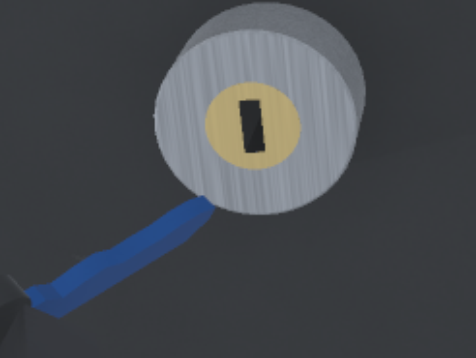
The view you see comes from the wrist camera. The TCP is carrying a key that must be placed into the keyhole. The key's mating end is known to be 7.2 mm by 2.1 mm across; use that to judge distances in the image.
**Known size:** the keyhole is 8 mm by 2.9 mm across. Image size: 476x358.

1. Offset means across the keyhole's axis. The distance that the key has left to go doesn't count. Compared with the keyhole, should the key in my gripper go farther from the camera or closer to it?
It should go farther from the camera.
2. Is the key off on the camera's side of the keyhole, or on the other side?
the camera's side
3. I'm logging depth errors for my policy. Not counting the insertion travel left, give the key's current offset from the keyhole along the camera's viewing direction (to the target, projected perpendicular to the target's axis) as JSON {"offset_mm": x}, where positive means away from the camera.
{"offset_mm": -3.1}
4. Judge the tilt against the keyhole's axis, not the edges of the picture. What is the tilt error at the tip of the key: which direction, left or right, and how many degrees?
Right, 26.8°
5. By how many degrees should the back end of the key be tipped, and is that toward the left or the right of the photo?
26.8°, toward the right.
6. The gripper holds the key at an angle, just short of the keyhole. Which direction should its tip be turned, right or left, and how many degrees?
Left, 26.8 degrees
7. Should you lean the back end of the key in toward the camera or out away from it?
toward
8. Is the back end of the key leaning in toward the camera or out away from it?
away
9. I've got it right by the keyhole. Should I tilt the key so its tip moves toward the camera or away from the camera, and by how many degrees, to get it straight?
Tip away from the camera, 18.1°
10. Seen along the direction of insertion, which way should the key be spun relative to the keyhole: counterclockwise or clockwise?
It should be spun counterclockwise.
